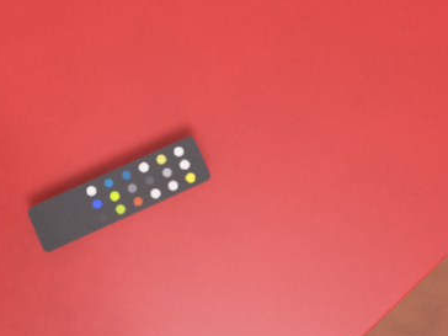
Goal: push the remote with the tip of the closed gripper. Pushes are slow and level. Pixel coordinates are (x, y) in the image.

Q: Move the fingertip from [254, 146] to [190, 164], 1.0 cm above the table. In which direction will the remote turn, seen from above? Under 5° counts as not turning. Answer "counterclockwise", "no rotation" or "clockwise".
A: no rotation
